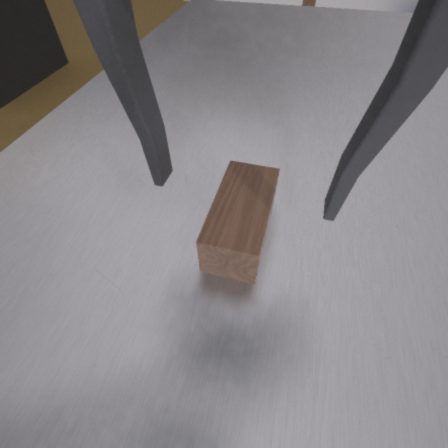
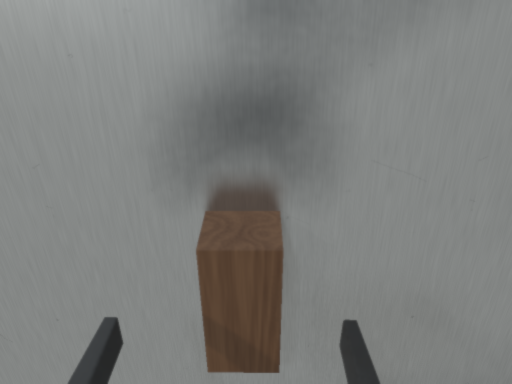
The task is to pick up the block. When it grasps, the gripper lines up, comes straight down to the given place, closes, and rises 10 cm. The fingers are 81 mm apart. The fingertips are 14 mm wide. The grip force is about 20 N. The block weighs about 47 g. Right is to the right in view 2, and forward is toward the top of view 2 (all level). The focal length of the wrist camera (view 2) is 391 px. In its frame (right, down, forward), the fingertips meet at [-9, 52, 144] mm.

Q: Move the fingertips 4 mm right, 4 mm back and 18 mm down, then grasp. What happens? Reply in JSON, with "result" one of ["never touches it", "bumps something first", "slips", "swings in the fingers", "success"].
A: {"result": "never touches it"}

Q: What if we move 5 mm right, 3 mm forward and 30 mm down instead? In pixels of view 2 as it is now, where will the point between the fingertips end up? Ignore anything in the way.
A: [246, 272]

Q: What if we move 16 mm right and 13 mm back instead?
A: [272, 356]

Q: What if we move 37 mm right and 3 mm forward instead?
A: [331, 328]

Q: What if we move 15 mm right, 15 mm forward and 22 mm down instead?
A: [272, 263]

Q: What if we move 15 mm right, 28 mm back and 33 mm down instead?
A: [269, 319]

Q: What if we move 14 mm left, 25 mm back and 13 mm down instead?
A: [201, 350]
